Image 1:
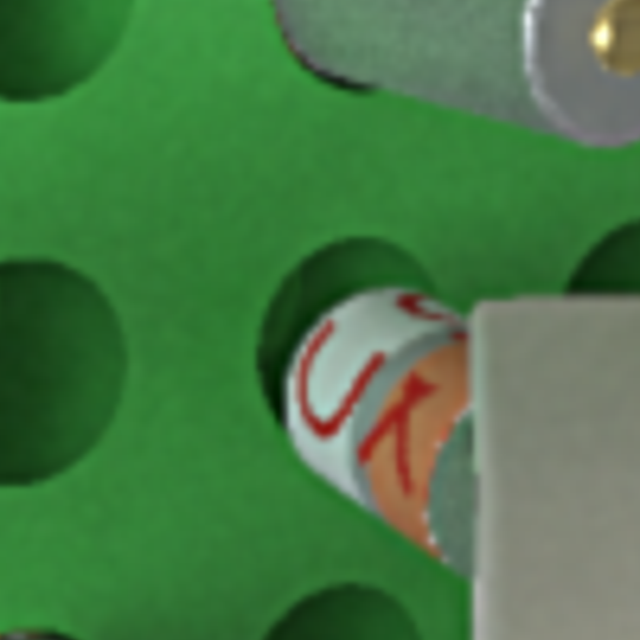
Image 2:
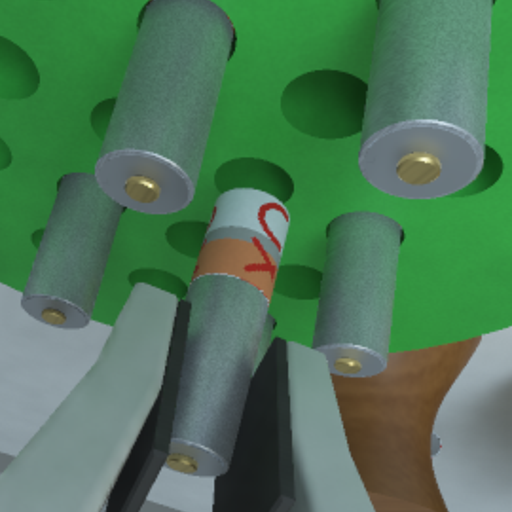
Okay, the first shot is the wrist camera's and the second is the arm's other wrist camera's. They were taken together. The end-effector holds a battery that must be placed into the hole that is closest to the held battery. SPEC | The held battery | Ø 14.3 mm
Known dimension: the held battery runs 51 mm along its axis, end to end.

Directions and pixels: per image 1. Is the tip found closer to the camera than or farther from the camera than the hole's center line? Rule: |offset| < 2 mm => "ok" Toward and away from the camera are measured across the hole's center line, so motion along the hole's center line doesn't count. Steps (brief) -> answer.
Image 1: tip at [376, 387], hole at [352, 344]
Image 2: tip at [252, 213], hole at [253, 184]
Let g be the gap along the axis, d the offset away from image 1's camera, and s the offset downward in image 1
s ≈ 2.1 mm
In image 1 it looks 2.6 mm out along the axis: 0.57 g + 0.82 d - 0.01 s = 2.6
In image 2 it looks 5.3 mm out along the axis: 0.8 g + 0.43 d - 0.42 s = 5.3
Solving: g = 9.6 mm, d = -3.5 mm
Answer: closer
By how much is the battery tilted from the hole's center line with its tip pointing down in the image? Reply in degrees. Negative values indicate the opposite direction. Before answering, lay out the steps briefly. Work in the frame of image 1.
Tip at [376, 387]
10 mm back along its center line: [448, 433]
If it were straight, that would be at [456, 421]
The difference has a component of 14.0 px down in the image
At about 15.11 px/mm, that's 14.0 / 15.11 = 0.9 mm
Its rear end leans asin(0.9 / 10) = 5° that way, so its tip points up in the image
Answer: -5
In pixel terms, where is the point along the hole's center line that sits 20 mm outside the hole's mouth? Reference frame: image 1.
[509, 409]
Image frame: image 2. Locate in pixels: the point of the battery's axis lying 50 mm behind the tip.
[183, 459]
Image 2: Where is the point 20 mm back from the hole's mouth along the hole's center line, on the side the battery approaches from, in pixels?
[235, 270]
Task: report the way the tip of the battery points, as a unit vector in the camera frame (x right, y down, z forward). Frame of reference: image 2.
[0.26, -0.84, 0.47]
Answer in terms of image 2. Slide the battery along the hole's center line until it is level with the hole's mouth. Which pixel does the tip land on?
[260, 173]
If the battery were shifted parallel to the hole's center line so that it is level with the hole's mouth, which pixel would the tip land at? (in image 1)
[306, 357]
